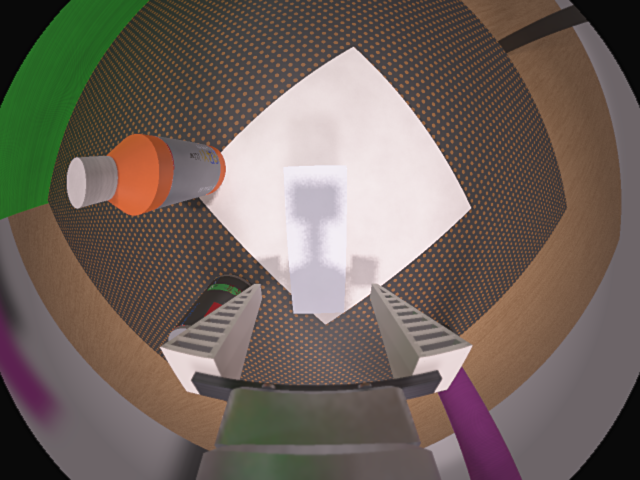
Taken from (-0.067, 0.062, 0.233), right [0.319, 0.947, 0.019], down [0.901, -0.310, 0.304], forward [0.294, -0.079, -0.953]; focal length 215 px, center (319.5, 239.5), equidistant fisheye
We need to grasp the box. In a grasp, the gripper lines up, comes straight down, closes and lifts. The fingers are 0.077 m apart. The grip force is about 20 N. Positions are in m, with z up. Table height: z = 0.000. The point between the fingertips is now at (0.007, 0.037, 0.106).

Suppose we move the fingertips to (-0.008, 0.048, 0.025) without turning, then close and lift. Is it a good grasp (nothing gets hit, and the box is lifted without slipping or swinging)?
Yes

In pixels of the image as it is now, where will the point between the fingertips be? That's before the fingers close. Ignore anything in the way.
(321, 234)

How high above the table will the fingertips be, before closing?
0.025 m
